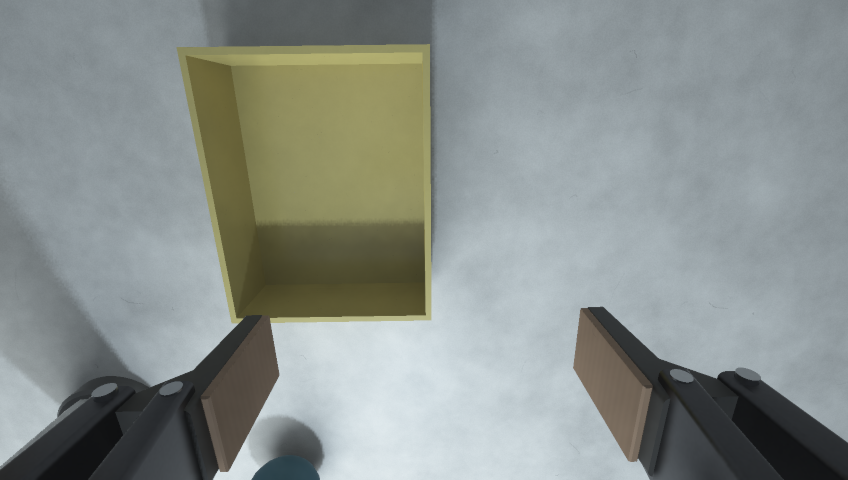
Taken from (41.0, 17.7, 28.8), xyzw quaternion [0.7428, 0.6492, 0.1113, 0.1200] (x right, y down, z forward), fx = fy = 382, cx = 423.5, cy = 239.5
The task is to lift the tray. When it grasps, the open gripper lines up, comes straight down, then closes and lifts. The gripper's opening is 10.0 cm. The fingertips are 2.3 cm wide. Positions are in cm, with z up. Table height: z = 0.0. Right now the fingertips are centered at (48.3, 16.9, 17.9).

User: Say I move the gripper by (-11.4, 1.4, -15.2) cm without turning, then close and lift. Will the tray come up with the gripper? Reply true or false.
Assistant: false

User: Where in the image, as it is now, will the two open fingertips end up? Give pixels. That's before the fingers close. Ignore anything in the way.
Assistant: (338, 40) and (501, 36)

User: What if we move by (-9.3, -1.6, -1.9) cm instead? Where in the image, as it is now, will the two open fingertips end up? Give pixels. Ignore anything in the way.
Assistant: (165, 53) and (496, 46)

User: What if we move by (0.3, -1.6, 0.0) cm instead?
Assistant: (229, 358) and (527, 351)
